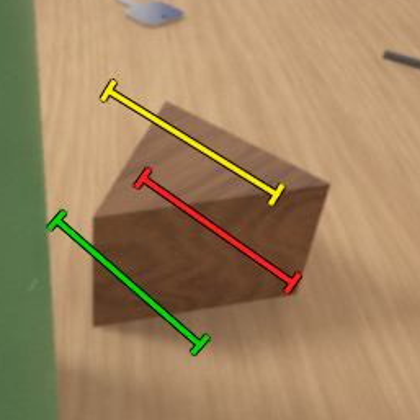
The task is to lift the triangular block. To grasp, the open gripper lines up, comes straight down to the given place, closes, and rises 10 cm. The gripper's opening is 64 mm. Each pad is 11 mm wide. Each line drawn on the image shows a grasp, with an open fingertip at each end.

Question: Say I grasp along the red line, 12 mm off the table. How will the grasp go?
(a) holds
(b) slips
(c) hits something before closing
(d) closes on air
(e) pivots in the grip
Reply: a
